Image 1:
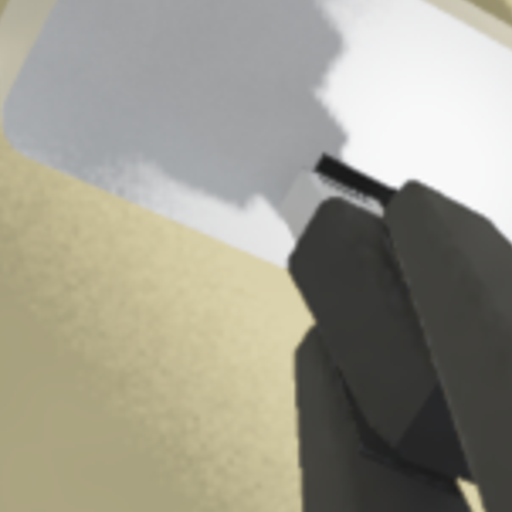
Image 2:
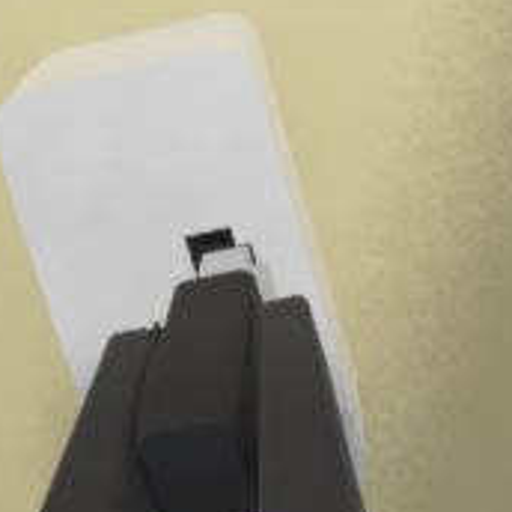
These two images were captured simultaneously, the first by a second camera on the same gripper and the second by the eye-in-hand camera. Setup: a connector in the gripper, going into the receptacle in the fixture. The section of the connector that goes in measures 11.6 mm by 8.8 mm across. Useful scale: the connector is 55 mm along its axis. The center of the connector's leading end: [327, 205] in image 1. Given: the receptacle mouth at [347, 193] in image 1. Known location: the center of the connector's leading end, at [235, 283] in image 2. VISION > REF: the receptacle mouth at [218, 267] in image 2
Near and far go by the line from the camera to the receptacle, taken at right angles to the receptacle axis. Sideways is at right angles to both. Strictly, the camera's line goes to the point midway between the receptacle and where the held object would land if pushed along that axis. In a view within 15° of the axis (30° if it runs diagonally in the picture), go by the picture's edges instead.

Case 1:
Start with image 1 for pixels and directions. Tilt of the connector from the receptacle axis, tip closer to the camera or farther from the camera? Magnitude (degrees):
1.1° farther
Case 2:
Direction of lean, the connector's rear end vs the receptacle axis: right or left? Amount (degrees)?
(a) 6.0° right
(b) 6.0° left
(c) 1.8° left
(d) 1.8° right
d
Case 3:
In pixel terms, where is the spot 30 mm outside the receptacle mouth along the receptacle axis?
[417, 307]
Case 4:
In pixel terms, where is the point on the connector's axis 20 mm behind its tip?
[372, 274]
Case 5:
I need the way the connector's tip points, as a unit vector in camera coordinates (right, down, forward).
[-0.18, -0.47, 0.87]
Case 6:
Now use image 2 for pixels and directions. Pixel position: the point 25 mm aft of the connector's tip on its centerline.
[222, 359]
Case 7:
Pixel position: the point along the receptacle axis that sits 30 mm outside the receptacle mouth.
[206, 355]
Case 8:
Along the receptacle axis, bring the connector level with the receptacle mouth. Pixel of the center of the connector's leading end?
[236, 279]
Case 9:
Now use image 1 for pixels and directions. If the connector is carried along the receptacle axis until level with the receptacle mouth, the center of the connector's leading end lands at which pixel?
[323, 199]
